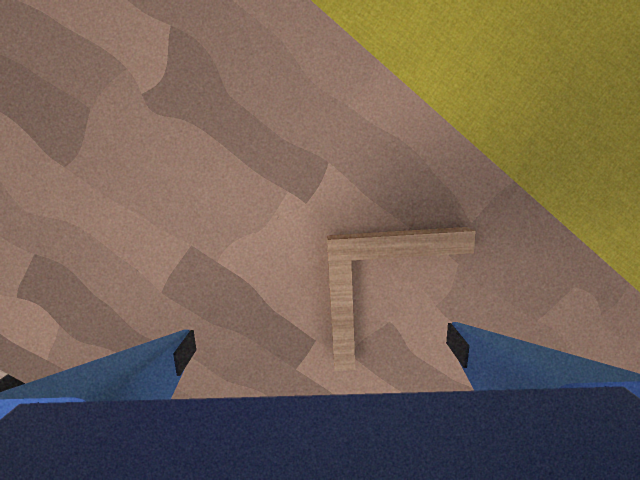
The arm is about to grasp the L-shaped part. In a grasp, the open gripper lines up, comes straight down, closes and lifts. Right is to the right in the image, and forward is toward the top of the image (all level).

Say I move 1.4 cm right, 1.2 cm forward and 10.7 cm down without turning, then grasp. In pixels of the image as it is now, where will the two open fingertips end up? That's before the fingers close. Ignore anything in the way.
(274, 236) and (405, 233)

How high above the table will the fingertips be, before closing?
0.3 cm

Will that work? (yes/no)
no
